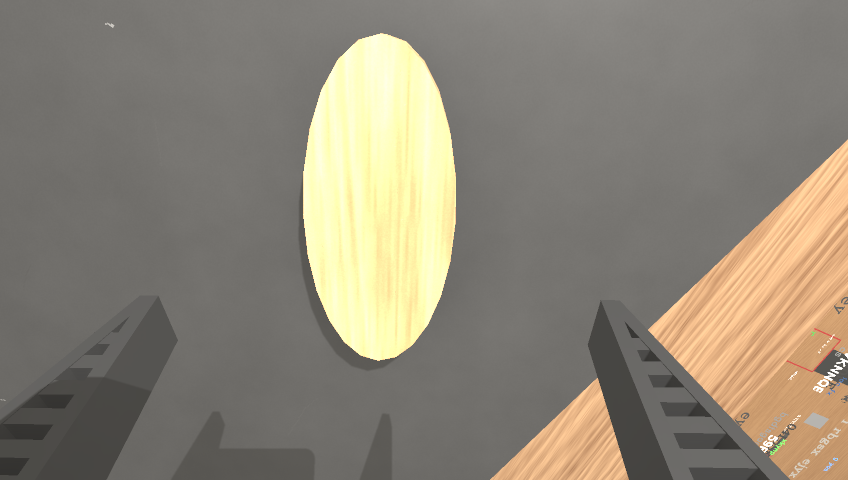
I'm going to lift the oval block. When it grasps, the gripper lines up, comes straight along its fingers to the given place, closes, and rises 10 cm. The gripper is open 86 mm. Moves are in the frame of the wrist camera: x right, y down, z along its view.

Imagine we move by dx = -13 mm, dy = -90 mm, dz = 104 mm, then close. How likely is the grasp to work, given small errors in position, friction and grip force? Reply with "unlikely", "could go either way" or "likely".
could go either way

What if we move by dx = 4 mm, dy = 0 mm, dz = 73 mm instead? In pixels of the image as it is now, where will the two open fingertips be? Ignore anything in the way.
(285, 285) and (532, 288)

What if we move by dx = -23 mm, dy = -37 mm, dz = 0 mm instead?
(54, 136) and (478, 138)

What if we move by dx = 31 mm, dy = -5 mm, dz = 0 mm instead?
(323, 294) and (750, 299)

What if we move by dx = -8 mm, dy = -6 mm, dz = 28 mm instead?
(191, 279) and (525, 282)

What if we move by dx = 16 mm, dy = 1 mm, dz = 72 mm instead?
(319, 289) and (567, 292)

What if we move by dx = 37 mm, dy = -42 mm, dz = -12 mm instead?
(338, 95) and (826, 97)

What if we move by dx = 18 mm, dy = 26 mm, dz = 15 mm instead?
(278, 420) and (647, 425)

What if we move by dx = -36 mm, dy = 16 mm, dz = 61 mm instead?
(156, 338) and (419, 341)
